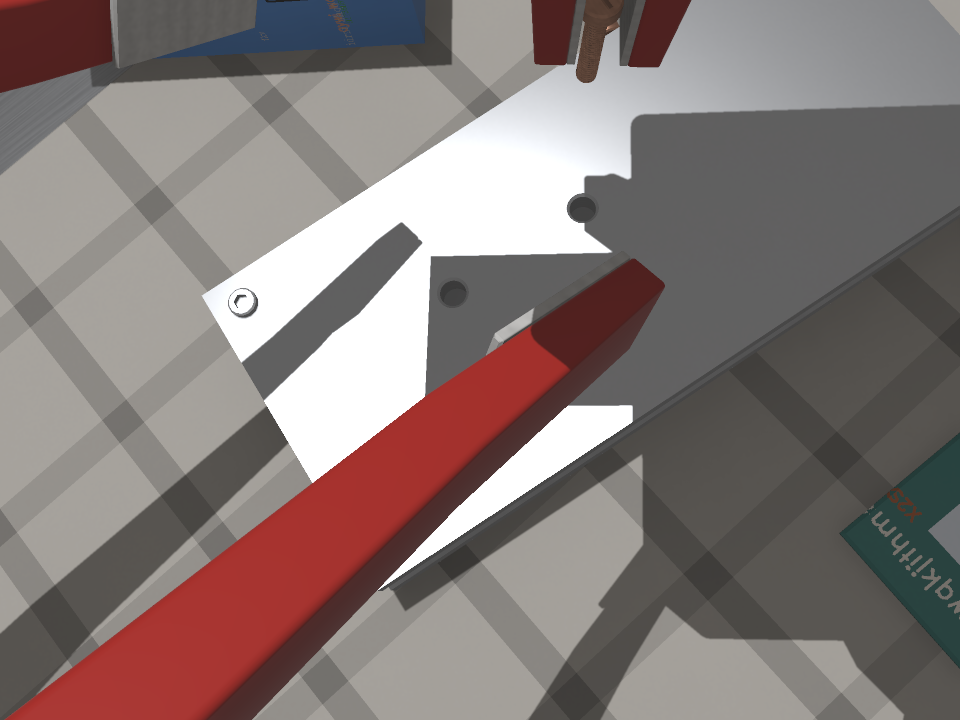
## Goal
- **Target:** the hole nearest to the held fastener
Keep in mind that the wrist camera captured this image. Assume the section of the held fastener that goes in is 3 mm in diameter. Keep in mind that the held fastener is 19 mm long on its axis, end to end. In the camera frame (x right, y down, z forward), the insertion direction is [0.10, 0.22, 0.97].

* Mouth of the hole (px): [582, 208]
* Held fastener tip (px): [586, 74]
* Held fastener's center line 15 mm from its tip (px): [598, 13]
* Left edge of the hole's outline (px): [569, 208]
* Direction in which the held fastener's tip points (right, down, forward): [0.00, 0.22, 0.97]
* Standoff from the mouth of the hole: 29 mm
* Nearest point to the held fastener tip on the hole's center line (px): [582, 129]
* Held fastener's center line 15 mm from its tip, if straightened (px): [586, 13]
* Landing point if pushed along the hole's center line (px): [585, 161]
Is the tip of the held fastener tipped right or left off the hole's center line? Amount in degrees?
Left, 6 deg
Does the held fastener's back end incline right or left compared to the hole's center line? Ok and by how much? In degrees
Right, 6 deg
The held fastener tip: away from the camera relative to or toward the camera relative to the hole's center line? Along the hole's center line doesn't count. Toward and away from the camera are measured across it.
Away
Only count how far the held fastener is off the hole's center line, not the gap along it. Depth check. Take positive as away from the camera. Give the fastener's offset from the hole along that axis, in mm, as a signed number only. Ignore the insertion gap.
+8
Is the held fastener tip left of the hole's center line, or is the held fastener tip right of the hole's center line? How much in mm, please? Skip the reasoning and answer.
Right, 1 mm
